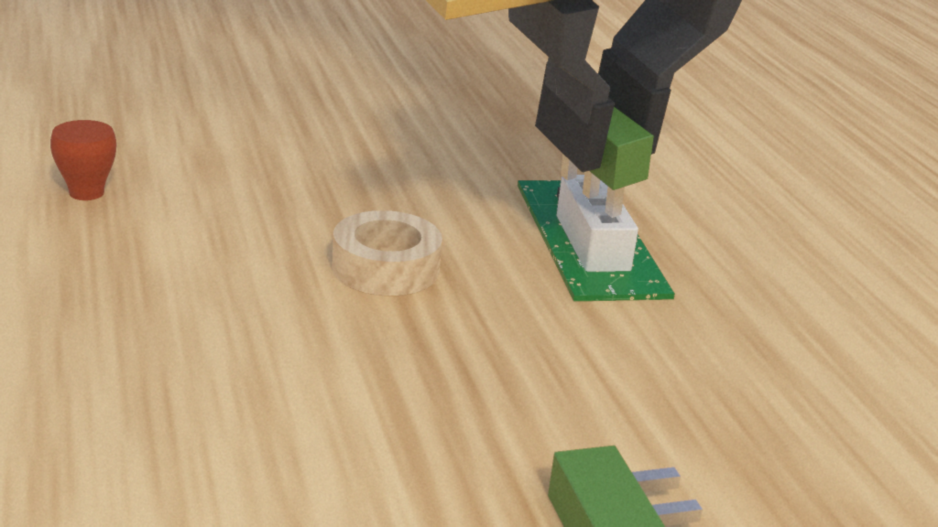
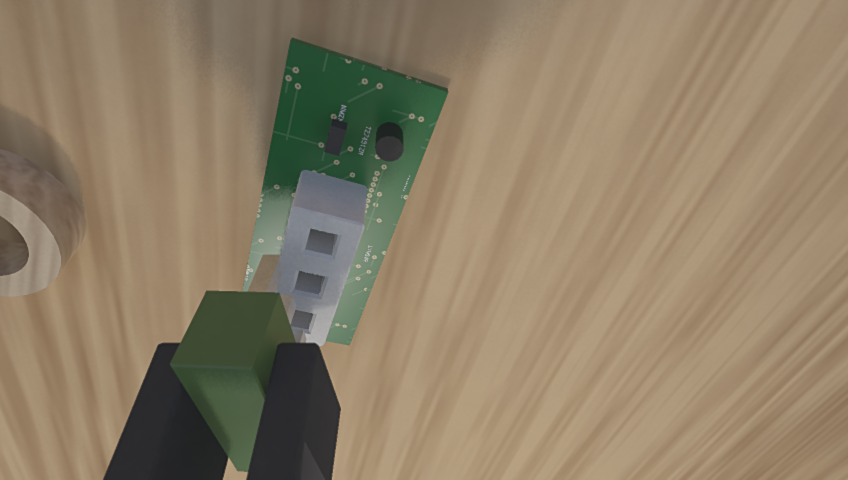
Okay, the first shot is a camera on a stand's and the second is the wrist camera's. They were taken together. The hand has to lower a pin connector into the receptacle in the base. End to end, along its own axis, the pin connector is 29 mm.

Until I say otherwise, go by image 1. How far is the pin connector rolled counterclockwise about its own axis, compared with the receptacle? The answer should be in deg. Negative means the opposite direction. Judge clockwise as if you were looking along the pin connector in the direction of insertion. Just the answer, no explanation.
21
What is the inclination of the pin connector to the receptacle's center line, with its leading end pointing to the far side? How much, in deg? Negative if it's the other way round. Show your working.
Leading end at [590, 194]
10 mm back along its center line: [593, 167]
If it were straight, that would be at [594, 165]
The difference has a component of 1.8 px to the near side
At about 1.31 px/mm, that's 1.8 / 1.31 = 1.4 mm
Its rear end leans asin(1.4 / 10) = 8° that way, so its leading end points to the far side
Final answer: 8
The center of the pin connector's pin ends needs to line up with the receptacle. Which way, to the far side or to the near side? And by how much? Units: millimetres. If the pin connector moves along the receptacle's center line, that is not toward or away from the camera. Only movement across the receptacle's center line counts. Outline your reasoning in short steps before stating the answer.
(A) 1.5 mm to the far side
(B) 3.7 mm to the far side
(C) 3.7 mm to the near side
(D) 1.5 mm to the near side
Image 1: leading end at [590, 194], receptacle at [598, 200]
Image 2: leading end at [286, 300], receptacle at [309, 285]
Let g be the gap along the axis, d the offset away from image 1's camera, and s the offset to the right in image 1
s ≈ -2.9 mm
In image 1 it looks 1.4 mm out along the axis: 0.9 g + 0.43 d = 1.4
In image 2 it looks 4.0 mm out along the axis: 0.69 g - 0.67 d + 0.28 s = 4.0
Solving: g = 3.3 mm, d = -3.7 mm
Final answer: B
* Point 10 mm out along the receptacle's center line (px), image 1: [603, 171]
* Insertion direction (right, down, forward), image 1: [-0.09, 0.87, 0.48]
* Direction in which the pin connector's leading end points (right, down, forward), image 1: [-0.03, 0.81, 0.59]
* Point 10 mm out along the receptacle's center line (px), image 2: [302, 318]
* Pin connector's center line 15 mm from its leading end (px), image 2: [266, 358]
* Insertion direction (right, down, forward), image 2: [-0.05, -0.61, 0.79]
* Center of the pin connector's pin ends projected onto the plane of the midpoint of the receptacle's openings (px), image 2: [289, 289]
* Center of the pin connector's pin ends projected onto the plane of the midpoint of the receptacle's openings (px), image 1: [589, 204]
